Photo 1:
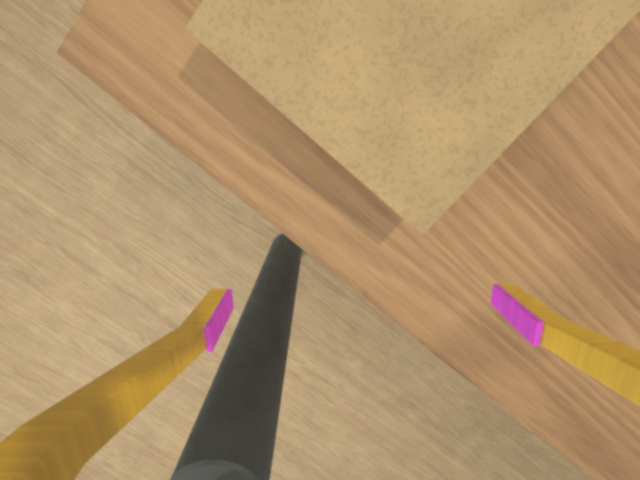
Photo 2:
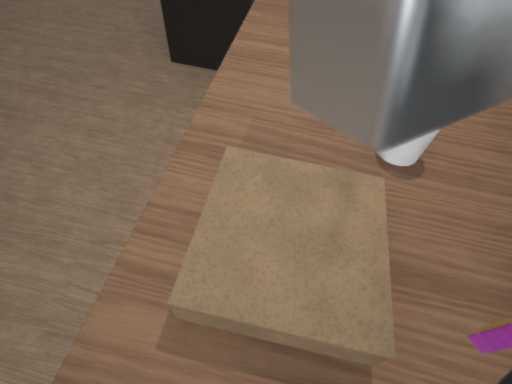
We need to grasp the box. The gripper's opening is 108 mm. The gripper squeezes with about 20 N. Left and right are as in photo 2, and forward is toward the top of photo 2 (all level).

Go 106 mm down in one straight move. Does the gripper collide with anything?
No.
